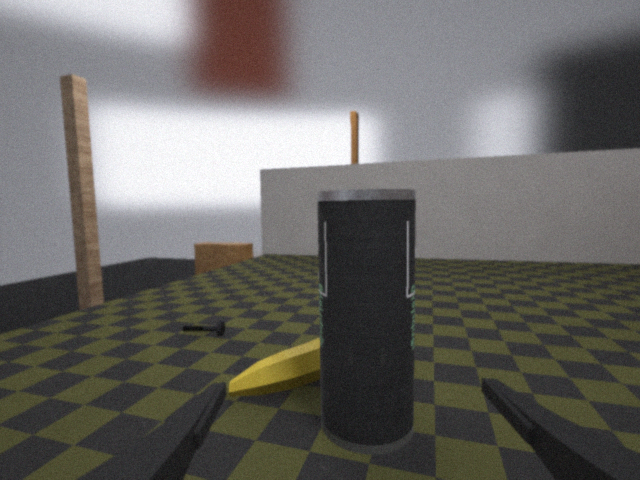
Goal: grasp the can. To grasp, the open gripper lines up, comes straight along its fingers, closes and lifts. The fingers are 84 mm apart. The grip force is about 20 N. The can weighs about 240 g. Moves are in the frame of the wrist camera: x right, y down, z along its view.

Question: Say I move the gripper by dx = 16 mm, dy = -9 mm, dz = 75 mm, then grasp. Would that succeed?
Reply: Yes

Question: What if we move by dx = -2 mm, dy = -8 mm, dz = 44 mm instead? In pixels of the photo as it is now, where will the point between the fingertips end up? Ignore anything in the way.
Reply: [339, 329]
